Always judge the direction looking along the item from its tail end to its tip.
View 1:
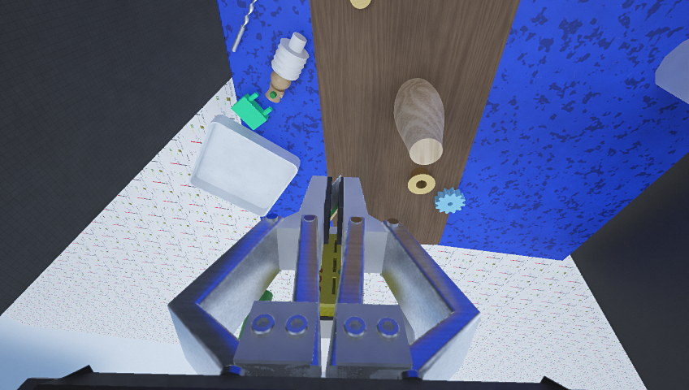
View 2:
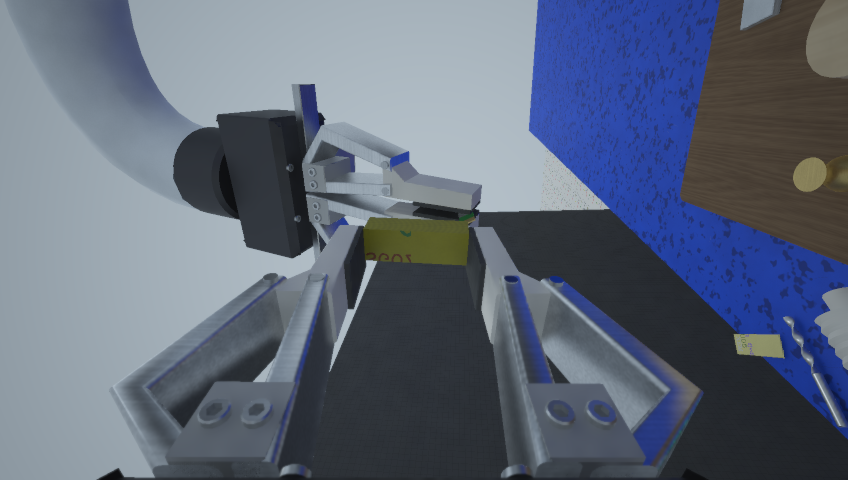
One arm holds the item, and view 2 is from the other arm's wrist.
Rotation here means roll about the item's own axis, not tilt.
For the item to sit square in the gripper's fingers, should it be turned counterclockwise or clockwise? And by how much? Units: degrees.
28° counterclockwise

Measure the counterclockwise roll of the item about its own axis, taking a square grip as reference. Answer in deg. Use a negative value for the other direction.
-28
